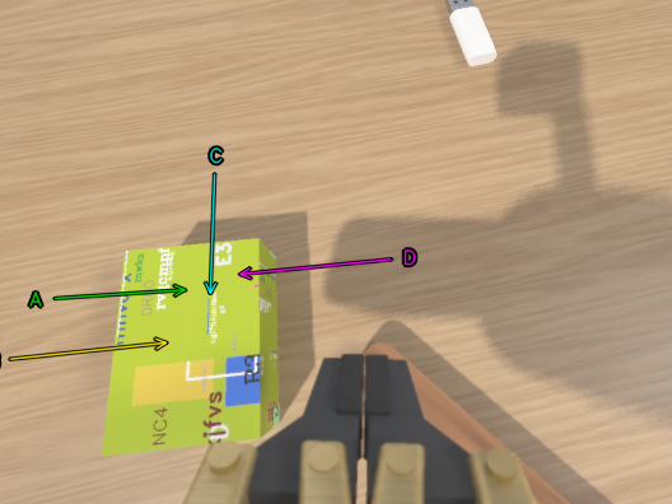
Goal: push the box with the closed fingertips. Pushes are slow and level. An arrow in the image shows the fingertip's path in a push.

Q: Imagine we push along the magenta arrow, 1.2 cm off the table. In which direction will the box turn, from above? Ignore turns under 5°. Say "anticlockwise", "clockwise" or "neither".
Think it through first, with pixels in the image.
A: The push goes from (391, 259) to (240, 274).
In the image, it goes mostly left.
The center of mass is at (204, 339).
The push's line passes above the center of mass.
Pushing left, above the center of mass, turns it counterclockwise.
Answer: anticlockwise
